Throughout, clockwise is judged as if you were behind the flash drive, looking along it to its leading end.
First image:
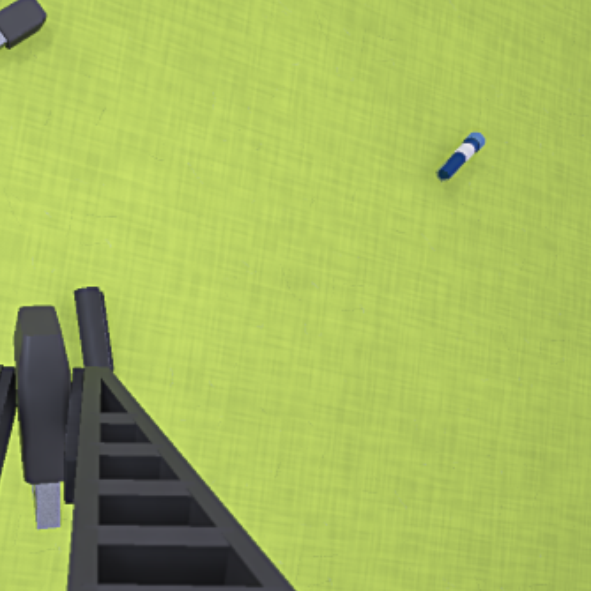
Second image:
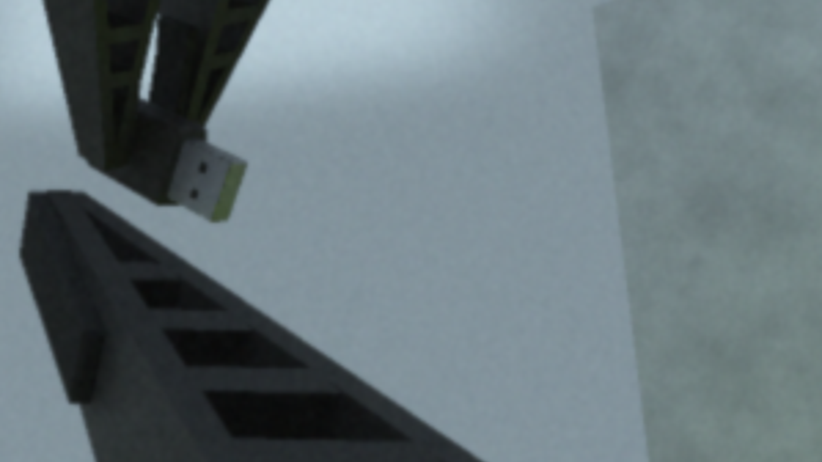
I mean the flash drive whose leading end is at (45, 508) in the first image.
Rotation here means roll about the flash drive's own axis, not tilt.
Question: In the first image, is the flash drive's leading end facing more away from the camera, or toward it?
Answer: Away
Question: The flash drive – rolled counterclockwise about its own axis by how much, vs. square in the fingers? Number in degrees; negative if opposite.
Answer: +10
